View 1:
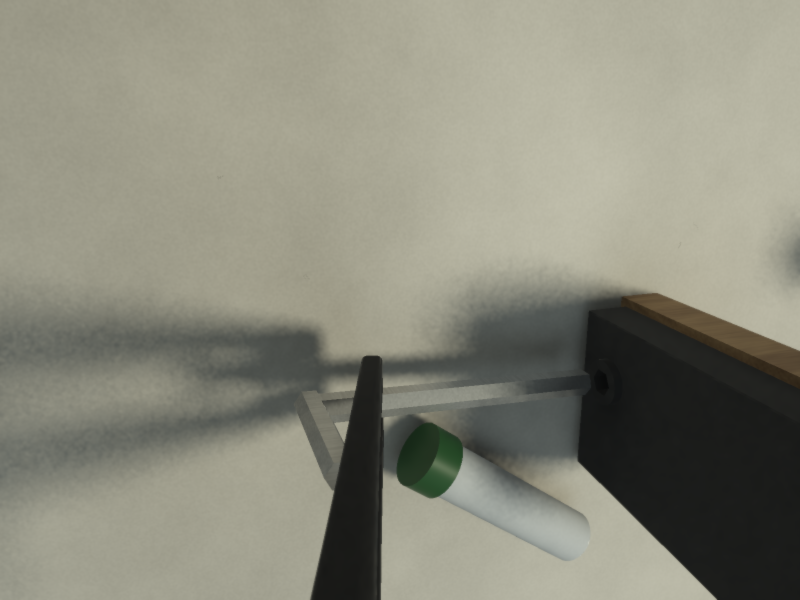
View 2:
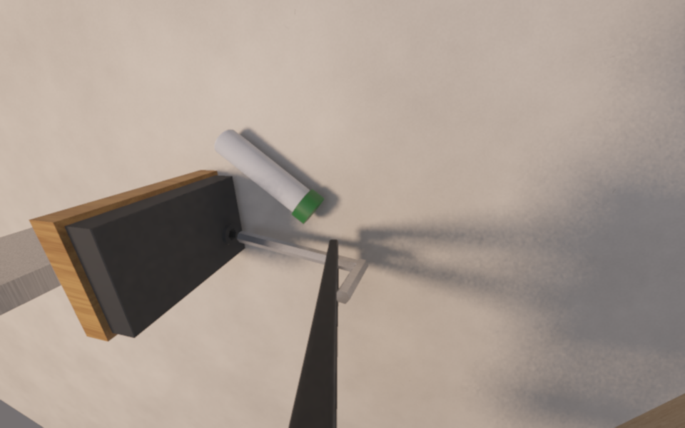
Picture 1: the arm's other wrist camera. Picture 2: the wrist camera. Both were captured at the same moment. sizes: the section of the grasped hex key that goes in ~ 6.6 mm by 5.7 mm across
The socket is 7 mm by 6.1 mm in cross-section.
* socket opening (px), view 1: (601, 382)
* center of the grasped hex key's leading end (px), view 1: (584, 381)
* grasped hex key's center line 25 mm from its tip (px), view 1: (499, 390)
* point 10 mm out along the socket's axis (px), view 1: (566, 387)
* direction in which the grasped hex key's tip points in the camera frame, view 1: [0.93, -0.04, 0.35]
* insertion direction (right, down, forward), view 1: [0.97, -0.09, 0.24]
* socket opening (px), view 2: (232, 234)
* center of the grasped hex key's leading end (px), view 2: (240, 236)
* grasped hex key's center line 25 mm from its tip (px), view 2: (278, 246)
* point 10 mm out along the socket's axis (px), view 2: (248, 236)
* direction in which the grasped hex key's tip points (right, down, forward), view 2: [-0.94, -0.19, 0.29]
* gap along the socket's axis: 0.48 cm
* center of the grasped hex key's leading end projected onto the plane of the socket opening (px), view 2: (233, 235)
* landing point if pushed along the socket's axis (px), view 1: (600, 379)

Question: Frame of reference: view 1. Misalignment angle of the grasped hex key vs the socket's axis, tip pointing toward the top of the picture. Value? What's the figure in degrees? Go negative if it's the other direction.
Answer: -2

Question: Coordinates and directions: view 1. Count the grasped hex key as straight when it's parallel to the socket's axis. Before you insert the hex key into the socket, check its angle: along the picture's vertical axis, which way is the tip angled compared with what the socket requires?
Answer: Down

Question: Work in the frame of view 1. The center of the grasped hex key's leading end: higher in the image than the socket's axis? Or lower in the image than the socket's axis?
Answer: higher

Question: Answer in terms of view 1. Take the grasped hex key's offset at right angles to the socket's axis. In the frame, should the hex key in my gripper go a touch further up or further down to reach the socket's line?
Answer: down

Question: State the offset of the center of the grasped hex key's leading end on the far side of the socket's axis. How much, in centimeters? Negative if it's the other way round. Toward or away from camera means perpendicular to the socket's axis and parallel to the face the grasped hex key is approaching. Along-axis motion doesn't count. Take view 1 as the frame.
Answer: -0.02

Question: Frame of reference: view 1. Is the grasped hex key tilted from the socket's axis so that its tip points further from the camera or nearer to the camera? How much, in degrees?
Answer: 7° further

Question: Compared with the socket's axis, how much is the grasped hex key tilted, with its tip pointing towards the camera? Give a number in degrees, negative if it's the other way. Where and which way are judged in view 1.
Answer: -7

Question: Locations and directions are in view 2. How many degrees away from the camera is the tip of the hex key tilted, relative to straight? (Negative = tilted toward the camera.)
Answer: 3°
